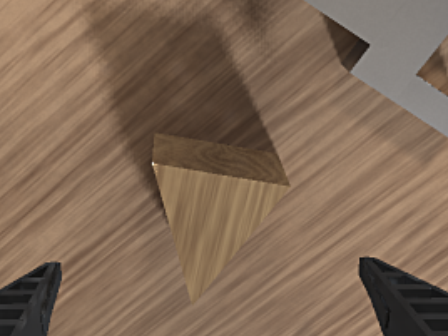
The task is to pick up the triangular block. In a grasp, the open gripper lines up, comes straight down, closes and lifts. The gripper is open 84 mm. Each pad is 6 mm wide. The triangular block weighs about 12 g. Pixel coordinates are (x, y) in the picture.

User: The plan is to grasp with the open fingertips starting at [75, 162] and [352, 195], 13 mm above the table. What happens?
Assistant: It's held firmly, and lifts cleanly.
